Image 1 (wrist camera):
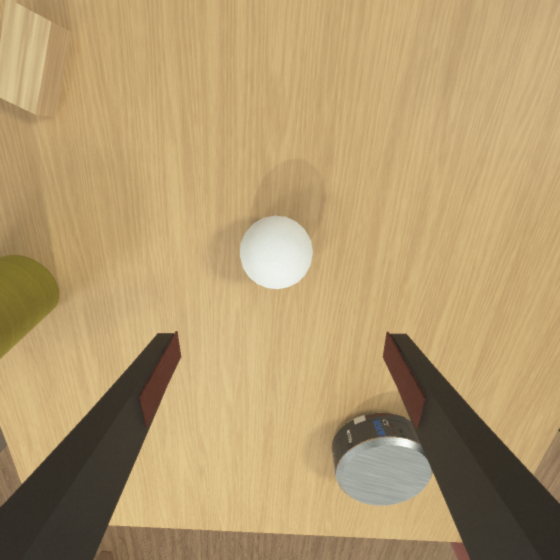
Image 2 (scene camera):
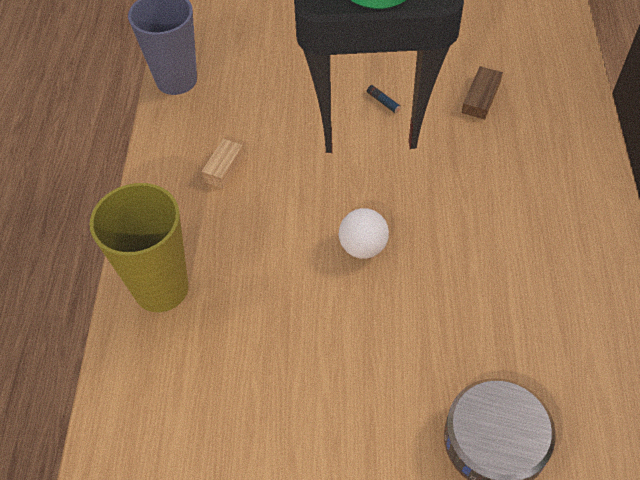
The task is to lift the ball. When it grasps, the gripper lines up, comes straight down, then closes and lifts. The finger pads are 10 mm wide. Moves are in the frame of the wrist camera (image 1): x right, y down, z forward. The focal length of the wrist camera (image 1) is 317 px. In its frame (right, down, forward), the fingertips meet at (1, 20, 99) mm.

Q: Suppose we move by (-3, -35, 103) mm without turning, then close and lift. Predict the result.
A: It's held firmly, and lifts cleanly.

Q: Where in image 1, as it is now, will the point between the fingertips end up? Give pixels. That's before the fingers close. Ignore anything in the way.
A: (276, 257)

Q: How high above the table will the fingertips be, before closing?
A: 29 mm
